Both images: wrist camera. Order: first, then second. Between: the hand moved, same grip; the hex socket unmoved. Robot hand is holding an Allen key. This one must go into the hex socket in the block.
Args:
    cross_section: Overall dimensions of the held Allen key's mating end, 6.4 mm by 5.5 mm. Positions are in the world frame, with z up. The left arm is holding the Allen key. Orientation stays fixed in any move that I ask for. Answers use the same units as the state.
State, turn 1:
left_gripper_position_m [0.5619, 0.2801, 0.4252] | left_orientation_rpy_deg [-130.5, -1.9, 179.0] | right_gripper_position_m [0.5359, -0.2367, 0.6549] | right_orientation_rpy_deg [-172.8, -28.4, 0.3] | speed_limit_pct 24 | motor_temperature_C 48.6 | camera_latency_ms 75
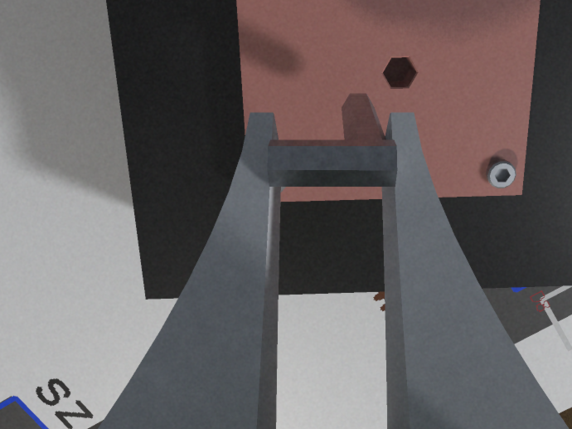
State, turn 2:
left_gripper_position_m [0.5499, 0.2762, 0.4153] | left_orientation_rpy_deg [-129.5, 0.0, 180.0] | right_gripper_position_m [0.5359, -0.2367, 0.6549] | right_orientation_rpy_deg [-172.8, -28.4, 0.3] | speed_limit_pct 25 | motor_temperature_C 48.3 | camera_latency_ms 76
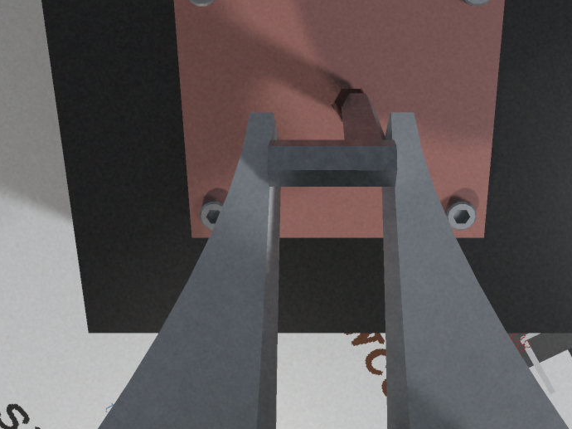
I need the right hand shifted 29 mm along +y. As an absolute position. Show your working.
Now at [0.5359, -0.2367, 0.6549]
Move by [0.0000, 0.0290, 0.0000]
x: 0.5359 + 0.0000 = 0.5359
y: -0.2367 + 0.0290 = -0.2077
z: 0.6549 + 0.0000 = 0.6549
Final answer: [0.5359, -0.2077, 0.6549]
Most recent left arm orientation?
[-129.5, 0.0, 180.0]
